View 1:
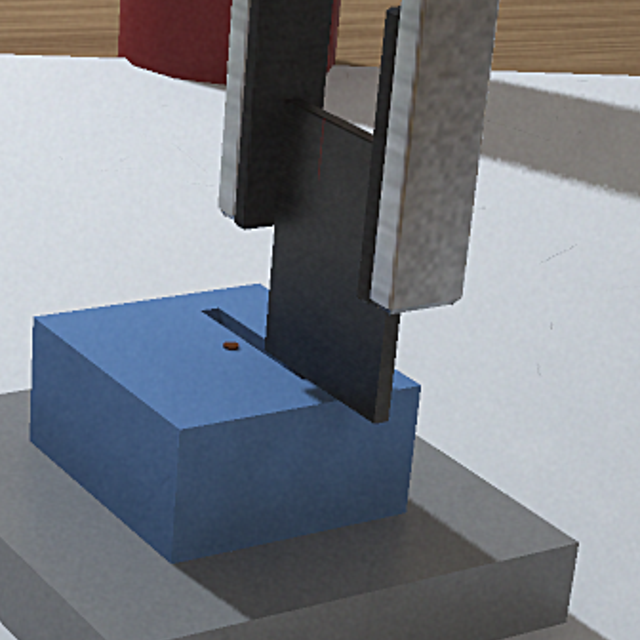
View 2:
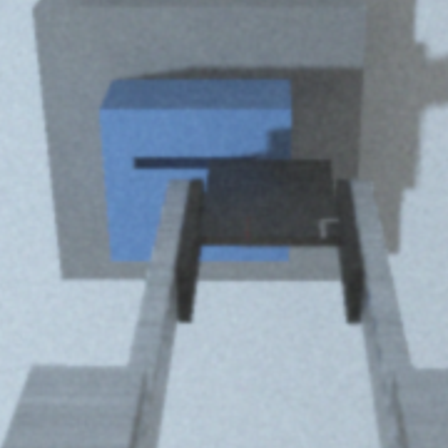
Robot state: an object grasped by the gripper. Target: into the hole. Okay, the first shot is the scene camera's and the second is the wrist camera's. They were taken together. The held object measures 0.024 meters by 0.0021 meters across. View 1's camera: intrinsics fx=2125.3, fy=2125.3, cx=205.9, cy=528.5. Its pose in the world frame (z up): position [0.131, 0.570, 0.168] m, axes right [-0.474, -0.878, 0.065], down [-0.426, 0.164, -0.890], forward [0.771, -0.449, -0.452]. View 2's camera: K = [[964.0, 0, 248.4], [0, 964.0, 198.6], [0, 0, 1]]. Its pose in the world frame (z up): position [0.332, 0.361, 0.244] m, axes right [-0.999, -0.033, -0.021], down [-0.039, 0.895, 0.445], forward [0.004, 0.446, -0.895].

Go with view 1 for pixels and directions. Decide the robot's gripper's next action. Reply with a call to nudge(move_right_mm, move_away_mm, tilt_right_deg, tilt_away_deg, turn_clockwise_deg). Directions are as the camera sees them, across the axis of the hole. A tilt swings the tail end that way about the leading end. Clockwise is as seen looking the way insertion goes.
nudge(-8.4, 12.4, 0, 0, 0)
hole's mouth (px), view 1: (259, 342)
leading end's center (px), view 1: (324, 385)
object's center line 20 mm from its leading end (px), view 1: (339, 227)
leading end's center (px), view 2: (269, 164)
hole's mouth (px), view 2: (194, 163)
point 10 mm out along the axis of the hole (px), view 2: (190, 184)
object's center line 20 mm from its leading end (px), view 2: (269, 209)
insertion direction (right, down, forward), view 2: [0.02, -0.45, 0.90]
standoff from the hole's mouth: 0.2 mm
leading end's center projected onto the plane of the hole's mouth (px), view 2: (269, 163)
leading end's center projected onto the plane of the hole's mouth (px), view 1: (324, 386)

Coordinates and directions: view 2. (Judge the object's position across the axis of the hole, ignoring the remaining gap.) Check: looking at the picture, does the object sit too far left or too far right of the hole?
Too far right
